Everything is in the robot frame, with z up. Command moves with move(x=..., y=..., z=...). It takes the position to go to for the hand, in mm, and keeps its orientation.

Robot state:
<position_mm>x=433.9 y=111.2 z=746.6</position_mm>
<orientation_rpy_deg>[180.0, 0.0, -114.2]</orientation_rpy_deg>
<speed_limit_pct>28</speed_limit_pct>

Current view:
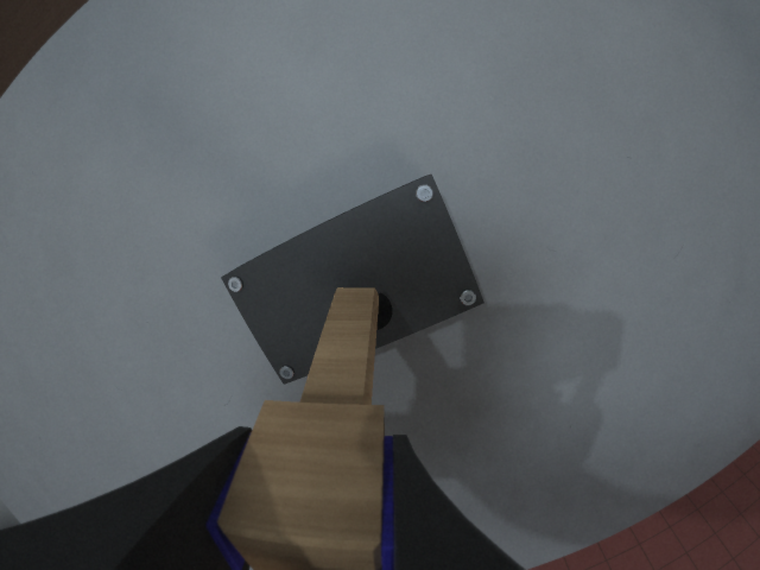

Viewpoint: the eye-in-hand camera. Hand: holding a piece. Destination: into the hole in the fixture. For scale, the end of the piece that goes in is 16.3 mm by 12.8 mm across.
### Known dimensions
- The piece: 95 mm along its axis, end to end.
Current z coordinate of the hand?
746.6 mm
